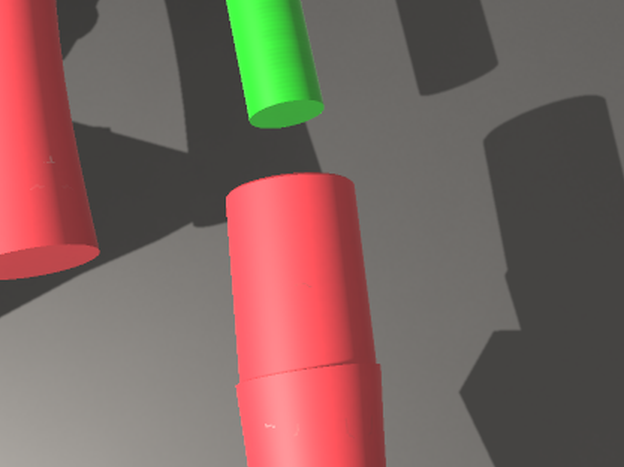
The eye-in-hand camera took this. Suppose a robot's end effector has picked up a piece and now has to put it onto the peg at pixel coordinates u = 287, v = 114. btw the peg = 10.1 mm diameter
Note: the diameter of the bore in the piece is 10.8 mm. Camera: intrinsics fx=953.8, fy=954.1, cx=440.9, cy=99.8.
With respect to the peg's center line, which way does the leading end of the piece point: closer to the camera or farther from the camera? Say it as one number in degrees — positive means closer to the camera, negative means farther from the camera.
-1
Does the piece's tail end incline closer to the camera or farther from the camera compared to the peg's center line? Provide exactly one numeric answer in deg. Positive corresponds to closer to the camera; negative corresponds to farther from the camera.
+1
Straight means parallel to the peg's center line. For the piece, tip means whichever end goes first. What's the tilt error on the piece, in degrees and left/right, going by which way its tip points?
6° right
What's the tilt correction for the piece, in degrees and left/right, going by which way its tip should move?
6° left
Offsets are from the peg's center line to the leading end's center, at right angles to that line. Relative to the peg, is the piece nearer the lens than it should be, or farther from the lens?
Nearer
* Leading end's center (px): (290, 190)
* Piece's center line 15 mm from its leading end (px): (303, 319)
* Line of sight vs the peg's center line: 71°
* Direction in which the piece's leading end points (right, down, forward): [-0.15, -0.93, 0.34]
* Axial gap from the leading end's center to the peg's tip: 13.8 mm
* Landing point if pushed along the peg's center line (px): (268, 83)
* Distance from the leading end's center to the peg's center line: 12.9 mm
